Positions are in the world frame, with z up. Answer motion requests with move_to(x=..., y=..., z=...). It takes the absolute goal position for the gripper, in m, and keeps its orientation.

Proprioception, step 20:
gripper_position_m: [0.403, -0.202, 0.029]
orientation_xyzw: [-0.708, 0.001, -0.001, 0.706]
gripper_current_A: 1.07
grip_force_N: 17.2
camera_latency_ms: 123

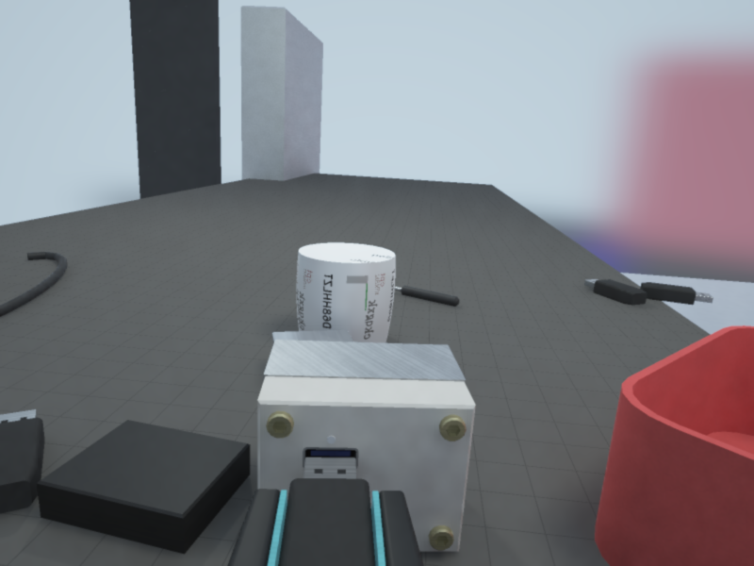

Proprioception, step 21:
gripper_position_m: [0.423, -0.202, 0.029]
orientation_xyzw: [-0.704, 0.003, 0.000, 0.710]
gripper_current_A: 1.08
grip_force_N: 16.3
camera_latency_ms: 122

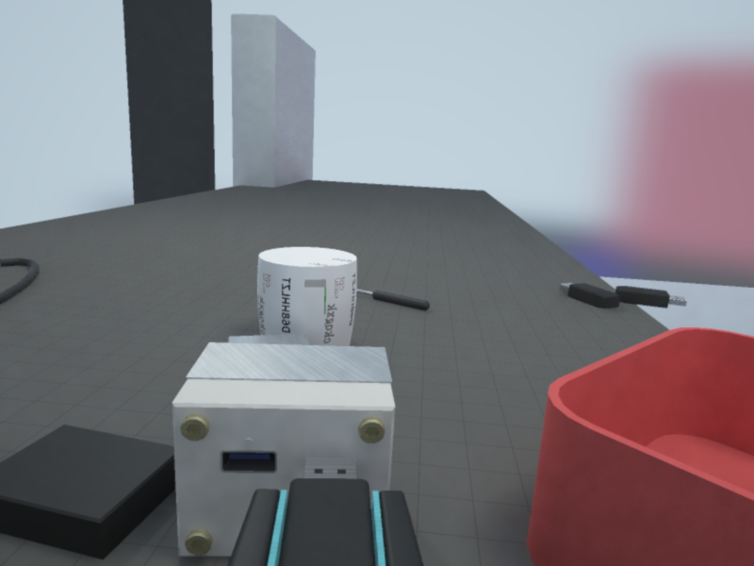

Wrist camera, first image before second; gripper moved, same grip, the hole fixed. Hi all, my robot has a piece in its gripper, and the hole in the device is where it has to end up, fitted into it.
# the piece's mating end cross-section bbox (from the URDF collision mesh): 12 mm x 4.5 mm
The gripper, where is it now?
[0.423, -0.202, 0.029]

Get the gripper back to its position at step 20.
move_to(x=0.403, y=-0.202, z=0.029)
